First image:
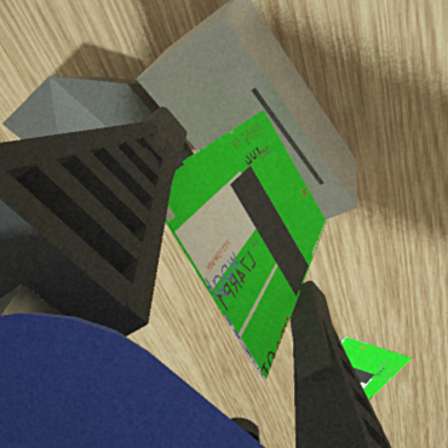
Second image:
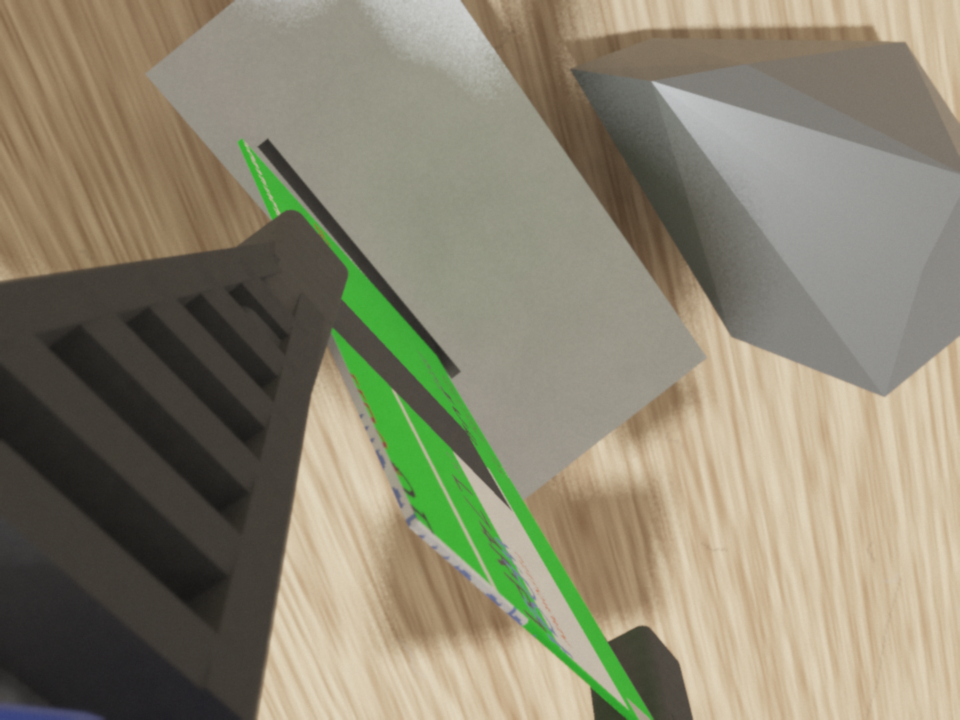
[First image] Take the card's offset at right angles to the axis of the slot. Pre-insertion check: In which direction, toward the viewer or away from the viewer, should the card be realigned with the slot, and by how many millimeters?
Toward the viewer, 4.2 mm
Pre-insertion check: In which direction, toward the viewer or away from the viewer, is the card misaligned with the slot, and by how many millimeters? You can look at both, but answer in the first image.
Away from the viewer, 4.2 mm
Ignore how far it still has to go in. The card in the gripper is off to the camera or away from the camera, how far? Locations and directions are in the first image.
Away from the camera, 4.2 mm.
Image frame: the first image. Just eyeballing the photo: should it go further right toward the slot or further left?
It should go further left.
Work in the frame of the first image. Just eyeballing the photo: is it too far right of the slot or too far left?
It's too far right.
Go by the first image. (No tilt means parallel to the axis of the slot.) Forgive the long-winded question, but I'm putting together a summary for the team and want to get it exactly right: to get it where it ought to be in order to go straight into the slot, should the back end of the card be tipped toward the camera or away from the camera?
Away
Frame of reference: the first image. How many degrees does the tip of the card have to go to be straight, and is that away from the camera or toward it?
13.9°, toward the camera
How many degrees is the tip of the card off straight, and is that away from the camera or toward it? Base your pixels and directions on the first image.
13.9°, away from the camera
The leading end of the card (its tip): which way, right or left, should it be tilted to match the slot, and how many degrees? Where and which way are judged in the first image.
Left, 10.7°
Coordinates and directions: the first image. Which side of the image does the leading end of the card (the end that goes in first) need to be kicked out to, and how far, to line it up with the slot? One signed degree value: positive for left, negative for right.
10.7°
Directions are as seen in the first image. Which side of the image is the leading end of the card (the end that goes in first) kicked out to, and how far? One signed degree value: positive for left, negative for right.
-10.7°
